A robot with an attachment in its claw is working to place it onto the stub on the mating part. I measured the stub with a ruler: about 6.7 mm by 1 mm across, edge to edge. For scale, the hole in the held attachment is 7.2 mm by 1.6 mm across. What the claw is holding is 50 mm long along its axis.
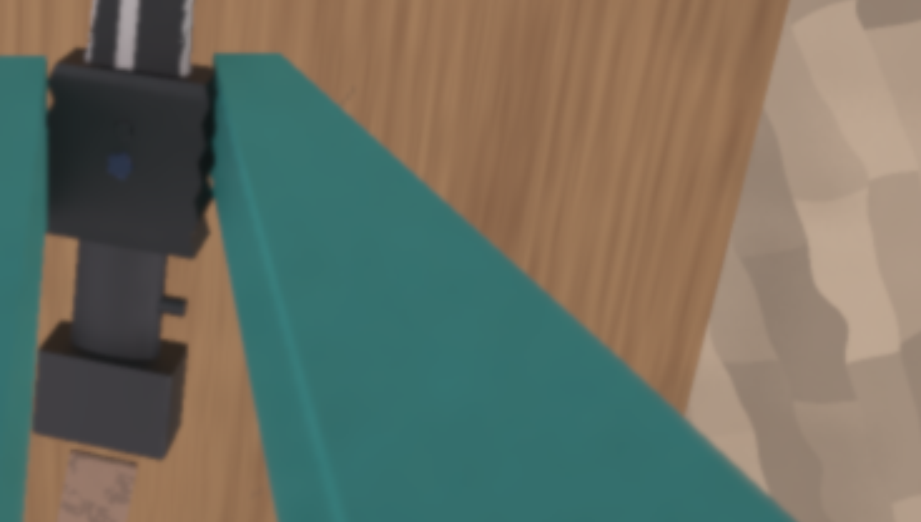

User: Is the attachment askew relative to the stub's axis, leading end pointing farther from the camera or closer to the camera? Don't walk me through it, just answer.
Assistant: closer
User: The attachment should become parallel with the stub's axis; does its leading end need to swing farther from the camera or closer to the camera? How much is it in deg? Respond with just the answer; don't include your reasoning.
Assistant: farther, 2.5°
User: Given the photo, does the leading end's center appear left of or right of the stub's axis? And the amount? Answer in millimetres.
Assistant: left, 0.2 mm
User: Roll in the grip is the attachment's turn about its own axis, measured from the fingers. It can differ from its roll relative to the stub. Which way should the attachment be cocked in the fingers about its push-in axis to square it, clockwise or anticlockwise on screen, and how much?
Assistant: anticlockwise, 16.4°
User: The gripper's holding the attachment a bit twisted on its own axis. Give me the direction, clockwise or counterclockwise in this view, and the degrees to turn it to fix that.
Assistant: Counterclockwise, 16.4°
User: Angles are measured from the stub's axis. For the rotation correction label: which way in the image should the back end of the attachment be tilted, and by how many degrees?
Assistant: Right, 5.6°
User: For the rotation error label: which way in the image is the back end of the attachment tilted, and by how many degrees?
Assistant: Left, 5.6°
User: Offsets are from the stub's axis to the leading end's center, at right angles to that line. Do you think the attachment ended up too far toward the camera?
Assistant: Yes
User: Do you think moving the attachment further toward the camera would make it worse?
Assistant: Yes
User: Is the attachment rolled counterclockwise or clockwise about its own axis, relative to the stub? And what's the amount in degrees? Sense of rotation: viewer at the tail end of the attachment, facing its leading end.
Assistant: clockwise, 9.4°
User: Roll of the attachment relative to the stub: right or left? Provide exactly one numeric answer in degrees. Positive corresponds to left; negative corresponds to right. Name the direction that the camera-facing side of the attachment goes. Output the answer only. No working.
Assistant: +9.4
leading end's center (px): (107, 430)
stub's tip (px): (104, 456)
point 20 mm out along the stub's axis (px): (140, 269)
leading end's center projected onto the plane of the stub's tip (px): (100, 464)
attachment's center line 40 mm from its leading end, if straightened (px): (182, 37)
